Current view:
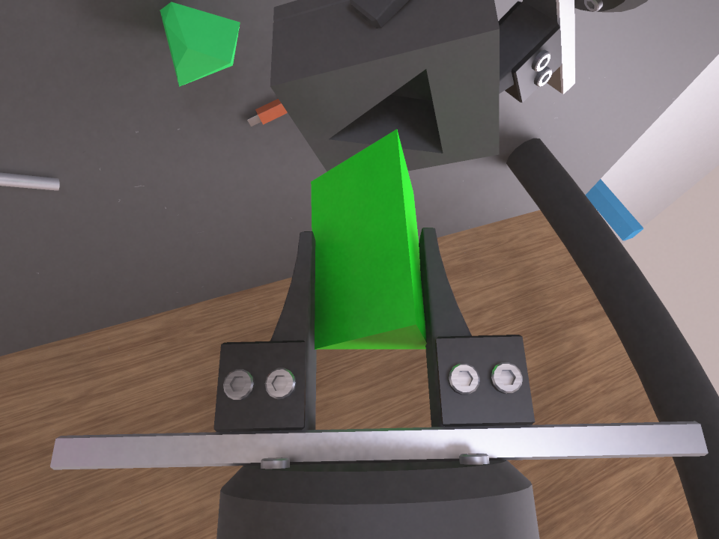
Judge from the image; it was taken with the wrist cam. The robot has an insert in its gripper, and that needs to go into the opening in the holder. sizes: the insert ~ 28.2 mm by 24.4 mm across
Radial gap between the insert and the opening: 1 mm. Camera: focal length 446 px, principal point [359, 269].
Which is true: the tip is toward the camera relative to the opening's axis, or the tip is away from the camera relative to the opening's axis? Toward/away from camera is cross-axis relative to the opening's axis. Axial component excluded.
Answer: Away
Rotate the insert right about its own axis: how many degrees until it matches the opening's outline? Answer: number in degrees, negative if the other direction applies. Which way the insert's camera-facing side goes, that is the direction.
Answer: -2.6
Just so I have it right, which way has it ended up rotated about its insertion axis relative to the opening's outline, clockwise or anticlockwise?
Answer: Clockwise
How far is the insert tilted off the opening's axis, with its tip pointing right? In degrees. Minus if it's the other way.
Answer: -1.3
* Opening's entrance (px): [398, 124]
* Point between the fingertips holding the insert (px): [367, 236]
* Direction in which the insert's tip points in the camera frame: [-0.05, -0.94, 0.35]
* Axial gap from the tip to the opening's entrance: 0.010 m
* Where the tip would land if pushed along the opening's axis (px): [371, 136]
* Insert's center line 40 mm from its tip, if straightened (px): [381, 329]
